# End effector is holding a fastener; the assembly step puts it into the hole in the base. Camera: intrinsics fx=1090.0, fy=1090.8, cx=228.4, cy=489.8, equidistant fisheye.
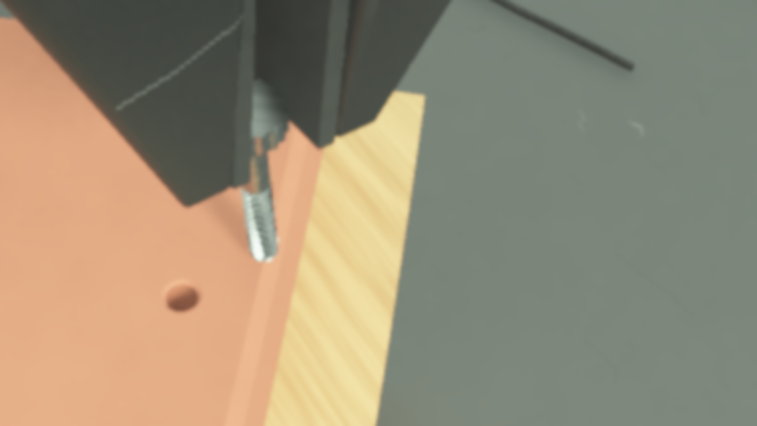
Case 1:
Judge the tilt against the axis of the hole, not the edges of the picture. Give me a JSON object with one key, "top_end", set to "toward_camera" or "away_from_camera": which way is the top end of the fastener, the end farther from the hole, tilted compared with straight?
{"top_end": "toward_camera"}
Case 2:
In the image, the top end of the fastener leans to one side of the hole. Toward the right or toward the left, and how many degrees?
Toward the left, 4°
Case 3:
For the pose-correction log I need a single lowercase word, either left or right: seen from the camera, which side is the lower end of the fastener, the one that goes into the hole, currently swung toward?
right
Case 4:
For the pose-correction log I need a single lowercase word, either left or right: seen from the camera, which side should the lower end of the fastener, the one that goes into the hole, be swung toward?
left
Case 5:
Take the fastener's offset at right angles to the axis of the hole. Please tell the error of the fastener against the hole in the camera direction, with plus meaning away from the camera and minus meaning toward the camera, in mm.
+4 mm
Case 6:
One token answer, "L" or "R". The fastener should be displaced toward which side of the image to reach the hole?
L
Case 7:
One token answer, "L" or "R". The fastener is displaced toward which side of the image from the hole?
R
